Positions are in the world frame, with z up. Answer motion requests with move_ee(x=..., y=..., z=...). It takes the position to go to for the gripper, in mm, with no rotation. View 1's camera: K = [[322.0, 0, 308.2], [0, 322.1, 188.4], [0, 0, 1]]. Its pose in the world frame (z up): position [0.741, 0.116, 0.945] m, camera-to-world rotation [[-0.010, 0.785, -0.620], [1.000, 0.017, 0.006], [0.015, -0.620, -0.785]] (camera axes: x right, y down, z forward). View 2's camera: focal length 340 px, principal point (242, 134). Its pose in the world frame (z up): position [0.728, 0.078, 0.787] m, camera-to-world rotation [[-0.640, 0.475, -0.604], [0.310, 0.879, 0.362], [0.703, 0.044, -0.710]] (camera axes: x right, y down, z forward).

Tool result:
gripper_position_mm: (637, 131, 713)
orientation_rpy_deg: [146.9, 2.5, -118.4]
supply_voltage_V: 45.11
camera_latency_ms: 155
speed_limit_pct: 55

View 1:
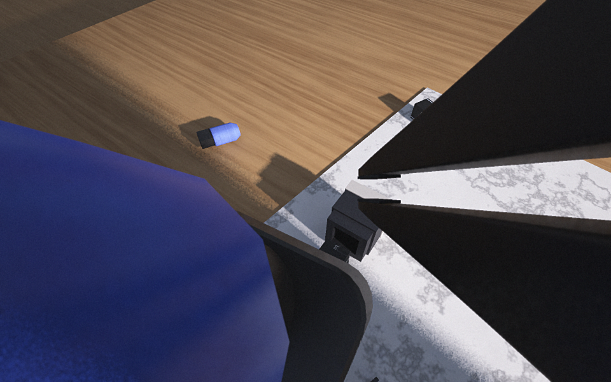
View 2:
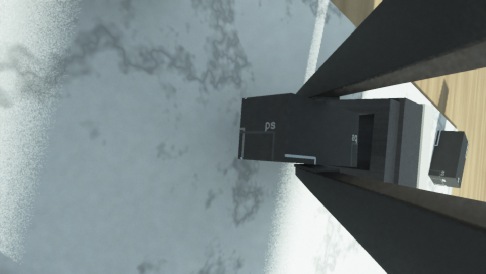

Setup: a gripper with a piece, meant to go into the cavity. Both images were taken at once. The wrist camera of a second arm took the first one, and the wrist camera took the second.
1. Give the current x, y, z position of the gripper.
(637, 131, 713)
